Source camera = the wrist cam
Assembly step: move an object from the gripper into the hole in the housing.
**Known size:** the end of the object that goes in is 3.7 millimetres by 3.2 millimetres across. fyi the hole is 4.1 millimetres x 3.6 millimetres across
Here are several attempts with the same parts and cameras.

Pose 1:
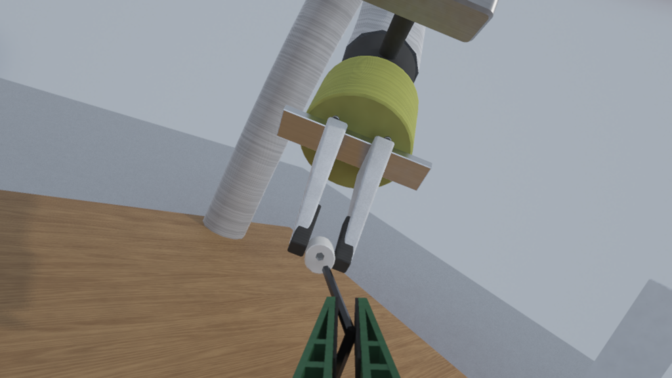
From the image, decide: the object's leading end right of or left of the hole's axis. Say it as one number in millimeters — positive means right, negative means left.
2
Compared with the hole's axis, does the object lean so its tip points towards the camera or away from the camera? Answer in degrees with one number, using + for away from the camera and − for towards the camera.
-6
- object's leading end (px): [325, 269]

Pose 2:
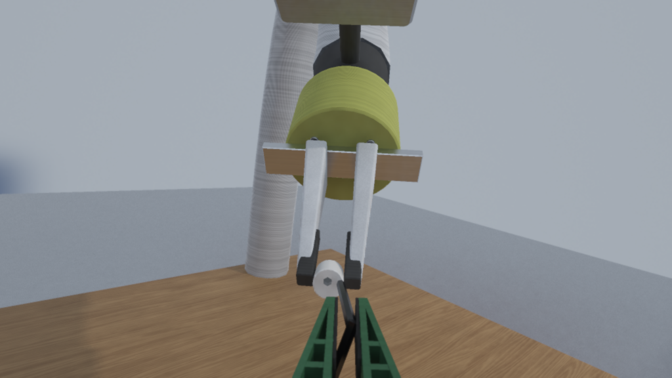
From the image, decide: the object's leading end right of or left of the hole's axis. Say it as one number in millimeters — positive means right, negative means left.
6
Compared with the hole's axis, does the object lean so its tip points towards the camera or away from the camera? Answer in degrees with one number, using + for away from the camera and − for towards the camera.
3
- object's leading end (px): [340, 283]

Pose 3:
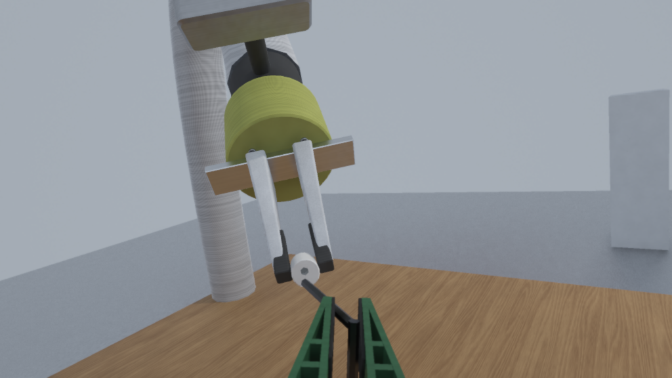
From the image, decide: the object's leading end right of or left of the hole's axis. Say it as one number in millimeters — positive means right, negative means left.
-1
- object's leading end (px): [304, 282]
